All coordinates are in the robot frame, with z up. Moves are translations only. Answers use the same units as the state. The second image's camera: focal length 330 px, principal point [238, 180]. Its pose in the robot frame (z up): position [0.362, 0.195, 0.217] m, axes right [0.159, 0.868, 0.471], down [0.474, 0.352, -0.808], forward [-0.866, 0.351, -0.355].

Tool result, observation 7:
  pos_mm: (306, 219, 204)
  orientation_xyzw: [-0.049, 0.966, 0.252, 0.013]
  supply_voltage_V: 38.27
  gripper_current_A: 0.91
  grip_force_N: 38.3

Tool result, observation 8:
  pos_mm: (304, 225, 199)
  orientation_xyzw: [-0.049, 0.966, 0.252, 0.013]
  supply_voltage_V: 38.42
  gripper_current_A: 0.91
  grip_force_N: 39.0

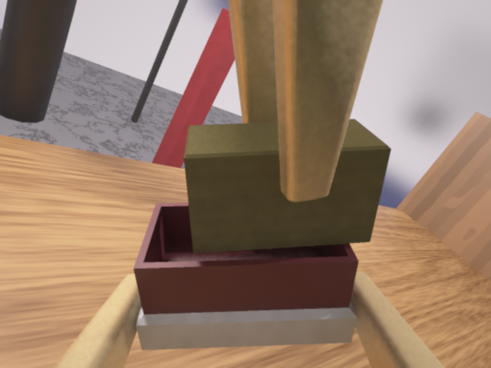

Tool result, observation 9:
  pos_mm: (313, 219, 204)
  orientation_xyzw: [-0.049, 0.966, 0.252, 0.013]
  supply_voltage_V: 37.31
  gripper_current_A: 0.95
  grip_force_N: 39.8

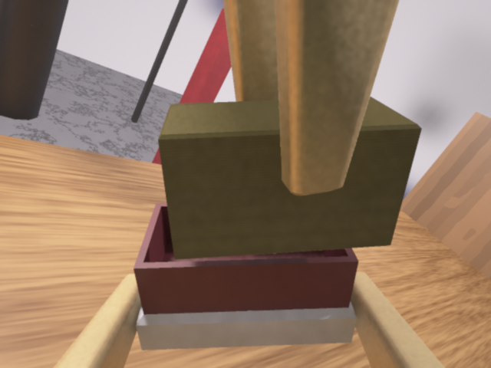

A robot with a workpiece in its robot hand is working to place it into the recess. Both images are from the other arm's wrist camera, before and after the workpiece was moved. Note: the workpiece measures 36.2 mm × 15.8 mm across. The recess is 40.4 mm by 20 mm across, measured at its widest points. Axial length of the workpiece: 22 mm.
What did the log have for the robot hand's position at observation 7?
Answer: (306, 219, 204)
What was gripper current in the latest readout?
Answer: 0.95 A
